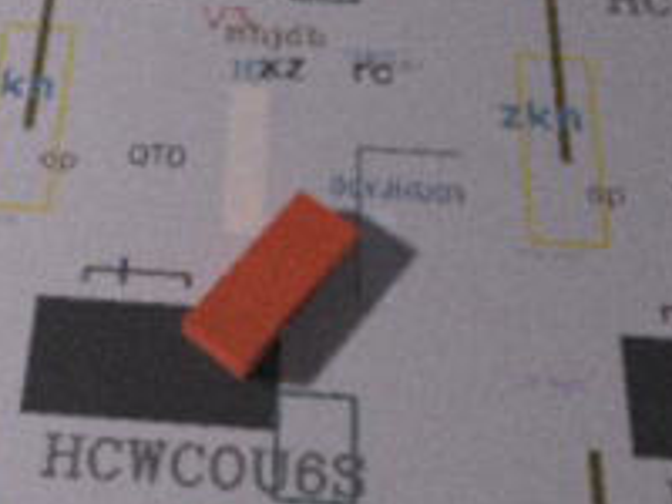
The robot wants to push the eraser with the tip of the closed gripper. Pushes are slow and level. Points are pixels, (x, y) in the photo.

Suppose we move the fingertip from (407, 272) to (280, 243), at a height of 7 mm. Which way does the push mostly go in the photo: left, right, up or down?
left

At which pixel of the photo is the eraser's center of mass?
(272, 282)

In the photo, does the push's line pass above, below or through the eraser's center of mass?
Above it

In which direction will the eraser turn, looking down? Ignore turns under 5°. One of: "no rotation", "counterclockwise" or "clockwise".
counterclockwise
